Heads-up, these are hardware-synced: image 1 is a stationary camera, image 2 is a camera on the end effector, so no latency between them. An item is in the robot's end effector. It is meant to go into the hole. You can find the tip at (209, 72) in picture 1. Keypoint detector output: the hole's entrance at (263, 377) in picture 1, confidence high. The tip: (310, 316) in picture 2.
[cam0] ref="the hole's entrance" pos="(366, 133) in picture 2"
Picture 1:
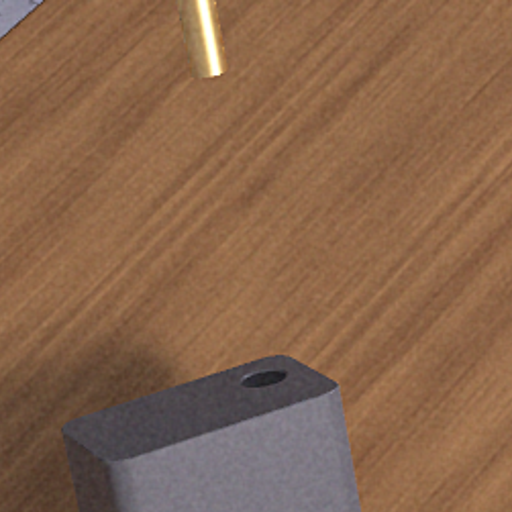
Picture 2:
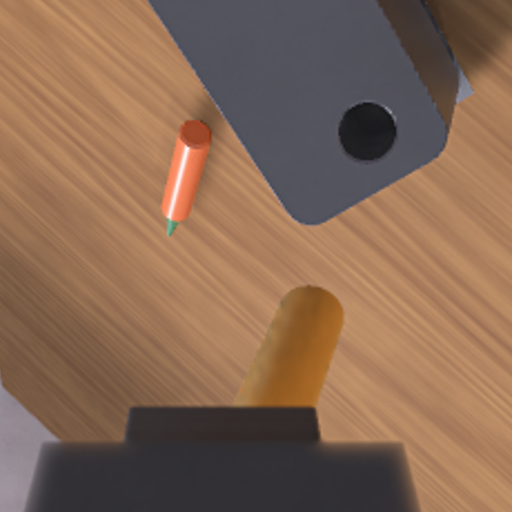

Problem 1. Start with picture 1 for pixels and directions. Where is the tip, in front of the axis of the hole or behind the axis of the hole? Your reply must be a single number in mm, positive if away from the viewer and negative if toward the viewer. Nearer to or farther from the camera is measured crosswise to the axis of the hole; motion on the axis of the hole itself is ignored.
+3.4
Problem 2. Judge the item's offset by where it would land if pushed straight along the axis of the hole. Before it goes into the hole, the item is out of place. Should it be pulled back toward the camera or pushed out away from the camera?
Pulled back
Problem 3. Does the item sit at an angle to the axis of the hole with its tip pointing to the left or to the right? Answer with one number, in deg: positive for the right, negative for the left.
0
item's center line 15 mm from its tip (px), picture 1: (198, 14)
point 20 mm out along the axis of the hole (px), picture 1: (249, 306)
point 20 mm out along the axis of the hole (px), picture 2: (352, 165)
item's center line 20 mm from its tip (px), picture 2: (280, 391)
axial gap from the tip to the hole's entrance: 81.3 mm
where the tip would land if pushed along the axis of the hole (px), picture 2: (383, 133)
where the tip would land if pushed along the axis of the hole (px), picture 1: (265, 373)
